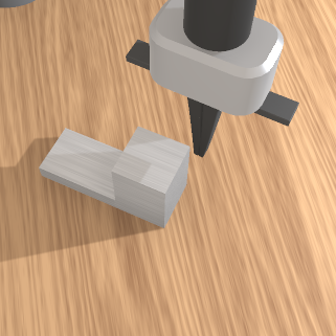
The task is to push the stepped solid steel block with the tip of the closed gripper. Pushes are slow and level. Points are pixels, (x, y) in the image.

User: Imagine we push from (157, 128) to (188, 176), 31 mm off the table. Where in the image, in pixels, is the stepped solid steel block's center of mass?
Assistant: (134, 175)

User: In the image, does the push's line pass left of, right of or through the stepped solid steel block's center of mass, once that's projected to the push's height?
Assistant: Right of it

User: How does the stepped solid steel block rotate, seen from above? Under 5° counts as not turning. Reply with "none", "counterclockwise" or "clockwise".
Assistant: clockwise
